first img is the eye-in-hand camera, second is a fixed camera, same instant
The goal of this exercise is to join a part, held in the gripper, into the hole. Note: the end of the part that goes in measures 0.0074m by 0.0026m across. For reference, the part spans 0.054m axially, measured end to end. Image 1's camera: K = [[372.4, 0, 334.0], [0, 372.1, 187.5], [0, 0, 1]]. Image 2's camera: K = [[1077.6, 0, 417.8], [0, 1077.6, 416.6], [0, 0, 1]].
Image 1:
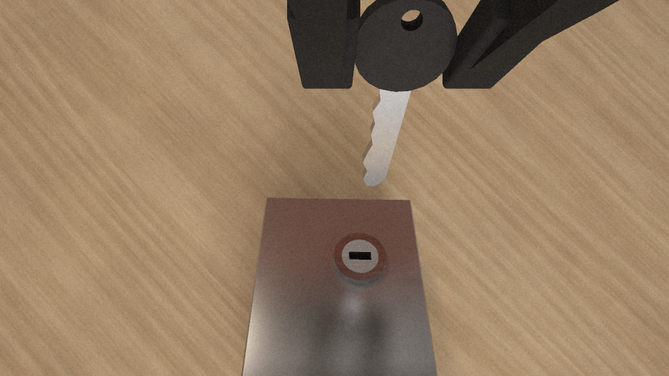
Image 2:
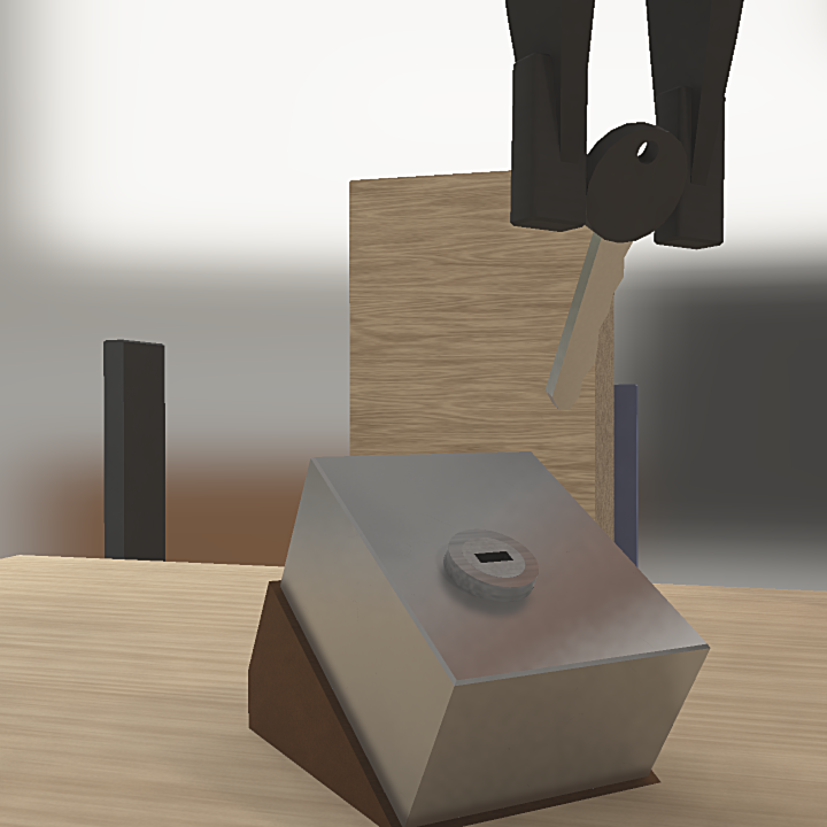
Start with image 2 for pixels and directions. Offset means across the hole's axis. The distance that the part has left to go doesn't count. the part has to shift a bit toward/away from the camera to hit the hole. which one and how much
away, 2.8 mm

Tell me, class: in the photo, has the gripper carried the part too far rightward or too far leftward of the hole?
It has carried it too far rightward.

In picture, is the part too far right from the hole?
Yes

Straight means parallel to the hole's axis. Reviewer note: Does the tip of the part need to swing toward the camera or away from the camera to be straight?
The tip needs to swing 2° toward the camera.

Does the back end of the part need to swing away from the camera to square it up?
Yes

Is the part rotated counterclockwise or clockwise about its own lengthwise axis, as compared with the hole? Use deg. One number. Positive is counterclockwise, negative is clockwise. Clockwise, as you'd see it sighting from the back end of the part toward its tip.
0

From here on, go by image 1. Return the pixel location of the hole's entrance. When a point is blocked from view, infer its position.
(360, 255)

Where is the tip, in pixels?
(370, 182)

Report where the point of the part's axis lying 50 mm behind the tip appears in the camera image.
(411, 13)

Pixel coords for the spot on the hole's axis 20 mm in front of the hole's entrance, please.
(365, 226)

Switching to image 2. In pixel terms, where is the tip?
(560, 406)

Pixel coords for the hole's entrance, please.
(493, 557)

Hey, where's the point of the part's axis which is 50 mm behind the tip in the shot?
(643, 146)

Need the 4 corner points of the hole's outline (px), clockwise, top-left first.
(473, 553), (506, 551), (513, 560), (480, 563)

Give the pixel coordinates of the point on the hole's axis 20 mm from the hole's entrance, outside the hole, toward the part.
(521, 476)

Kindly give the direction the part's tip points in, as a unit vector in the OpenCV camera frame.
[-0.21, 0.85, 0.48]

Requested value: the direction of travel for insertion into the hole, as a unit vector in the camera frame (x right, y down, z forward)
[-0.25, 0.86, 0.45]

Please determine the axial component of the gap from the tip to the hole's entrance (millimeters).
38.2 mm

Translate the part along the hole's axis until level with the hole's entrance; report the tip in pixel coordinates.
(503, 568)

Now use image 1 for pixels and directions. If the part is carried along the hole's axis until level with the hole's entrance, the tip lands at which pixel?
(359, 246)
